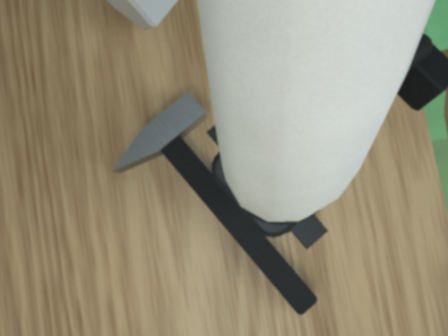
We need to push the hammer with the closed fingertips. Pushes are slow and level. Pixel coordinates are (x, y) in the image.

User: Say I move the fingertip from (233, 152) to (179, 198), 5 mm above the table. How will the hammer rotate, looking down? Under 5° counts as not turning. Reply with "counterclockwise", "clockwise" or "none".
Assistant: clockwise
